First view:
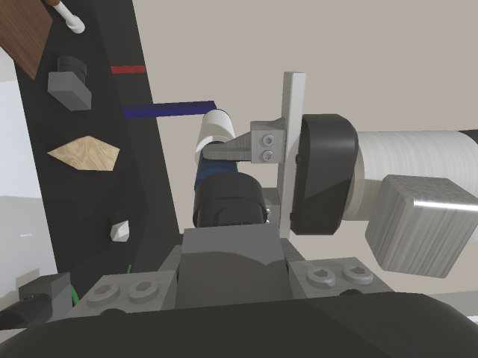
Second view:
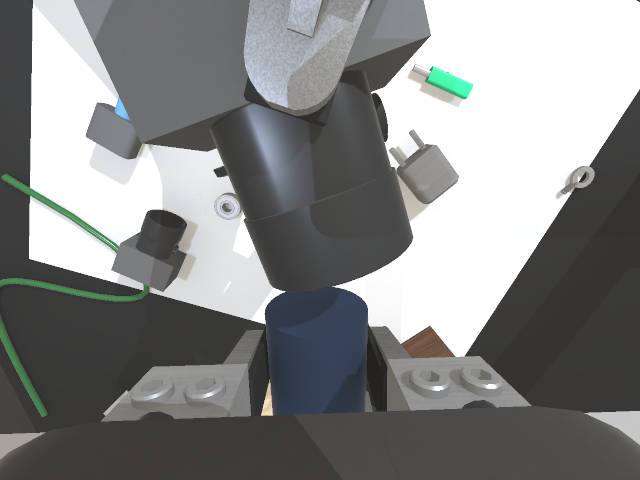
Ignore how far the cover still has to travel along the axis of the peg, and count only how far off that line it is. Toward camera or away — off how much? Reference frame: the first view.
5 mm toward the camera.
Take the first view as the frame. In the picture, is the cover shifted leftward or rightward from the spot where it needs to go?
It's shifted rightward.
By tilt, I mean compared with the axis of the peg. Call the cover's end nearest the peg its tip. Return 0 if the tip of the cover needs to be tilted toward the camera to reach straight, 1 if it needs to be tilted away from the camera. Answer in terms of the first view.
1
